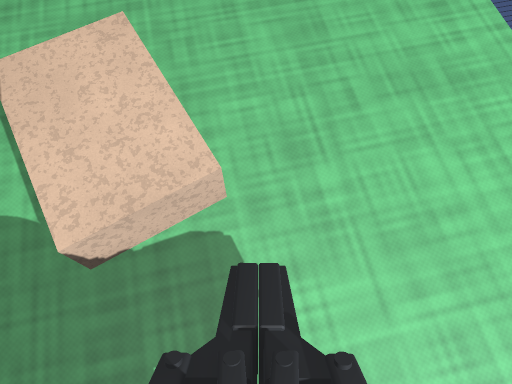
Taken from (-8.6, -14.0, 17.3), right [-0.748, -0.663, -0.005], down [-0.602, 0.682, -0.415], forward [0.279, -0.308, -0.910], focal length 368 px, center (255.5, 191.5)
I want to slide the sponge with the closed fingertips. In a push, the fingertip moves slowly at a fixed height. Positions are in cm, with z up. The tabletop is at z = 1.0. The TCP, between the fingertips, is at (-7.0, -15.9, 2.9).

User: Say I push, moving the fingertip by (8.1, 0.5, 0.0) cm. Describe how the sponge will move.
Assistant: It slides, and turns clockwise by about 15° (seen from above).
